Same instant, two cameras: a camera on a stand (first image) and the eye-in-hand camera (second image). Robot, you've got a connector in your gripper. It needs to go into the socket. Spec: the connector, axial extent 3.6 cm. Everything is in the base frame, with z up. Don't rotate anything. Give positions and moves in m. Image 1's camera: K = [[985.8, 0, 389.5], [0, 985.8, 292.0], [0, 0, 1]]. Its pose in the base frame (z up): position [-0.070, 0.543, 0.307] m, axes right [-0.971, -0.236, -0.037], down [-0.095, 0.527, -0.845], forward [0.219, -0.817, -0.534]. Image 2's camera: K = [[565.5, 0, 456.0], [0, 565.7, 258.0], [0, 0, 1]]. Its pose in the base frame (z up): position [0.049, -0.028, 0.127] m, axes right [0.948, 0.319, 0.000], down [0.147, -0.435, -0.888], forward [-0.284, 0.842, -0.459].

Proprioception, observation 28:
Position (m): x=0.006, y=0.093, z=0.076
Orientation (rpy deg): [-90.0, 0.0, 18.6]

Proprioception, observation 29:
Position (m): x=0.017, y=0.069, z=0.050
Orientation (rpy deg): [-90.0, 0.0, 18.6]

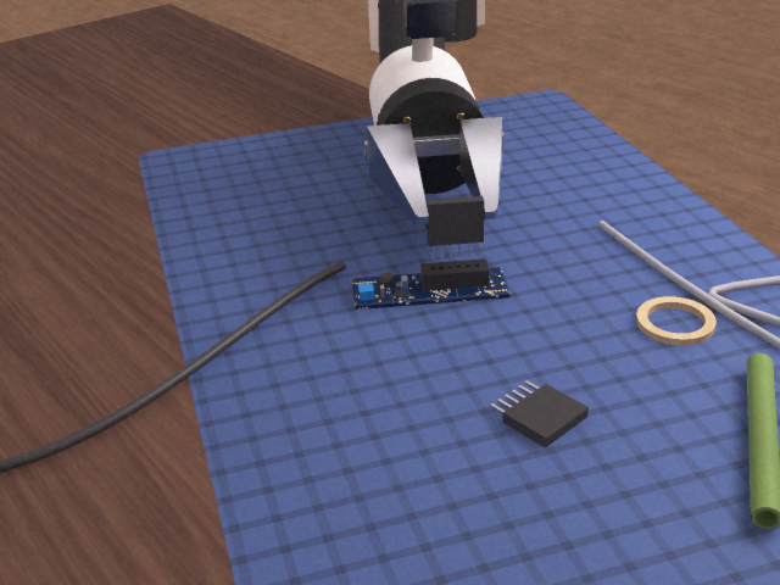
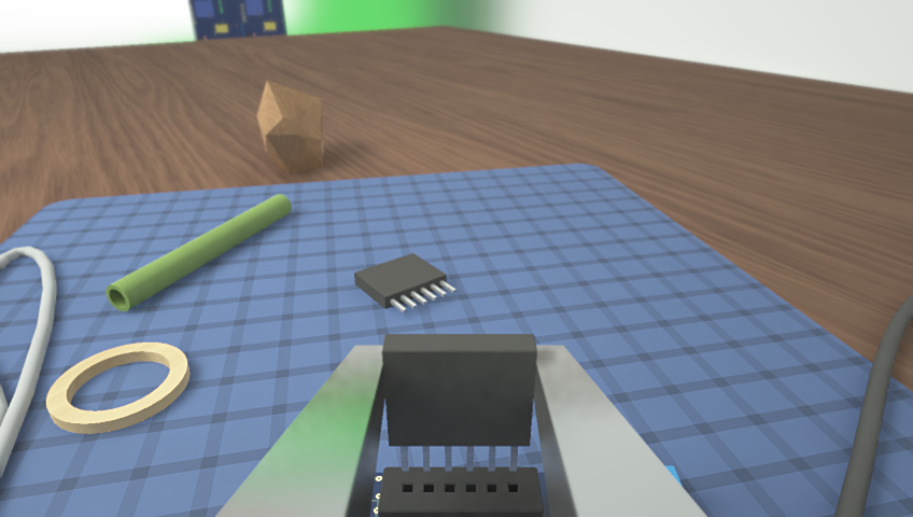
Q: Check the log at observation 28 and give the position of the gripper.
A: x=0.006, y=0.093, z=0.076
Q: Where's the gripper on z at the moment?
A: 0.050 m
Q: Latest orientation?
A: [-90.0, 0.0, 18.6]
